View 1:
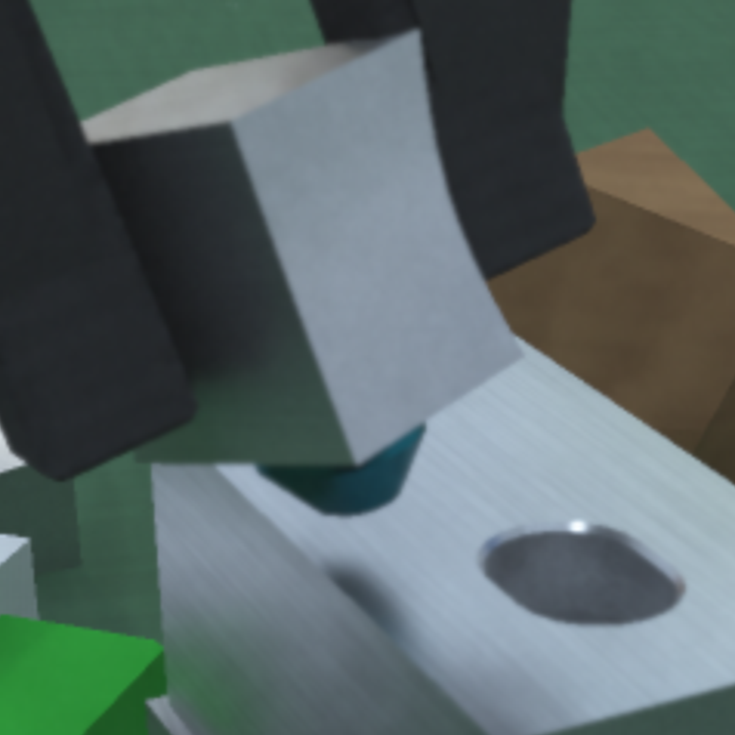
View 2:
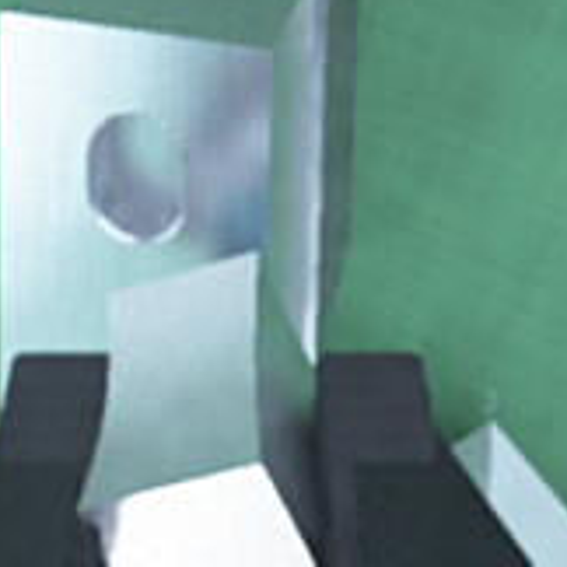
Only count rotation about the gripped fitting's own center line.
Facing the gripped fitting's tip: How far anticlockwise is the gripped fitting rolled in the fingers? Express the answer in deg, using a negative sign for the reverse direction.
-22
